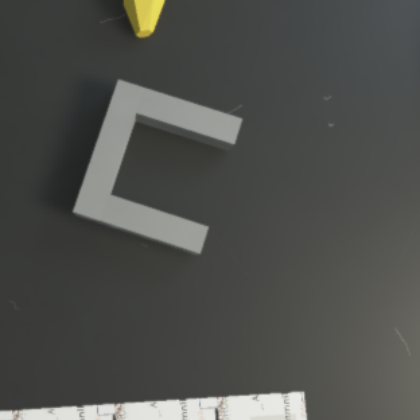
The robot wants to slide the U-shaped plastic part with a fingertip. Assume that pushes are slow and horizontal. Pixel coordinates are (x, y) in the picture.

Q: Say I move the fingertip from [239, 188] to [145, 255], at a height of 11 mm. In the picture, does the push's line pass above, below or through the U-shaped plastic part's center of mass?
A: Below it

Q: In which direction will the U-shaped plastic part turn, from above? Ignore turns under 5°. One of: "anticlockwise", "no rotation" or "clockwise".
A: clockwise
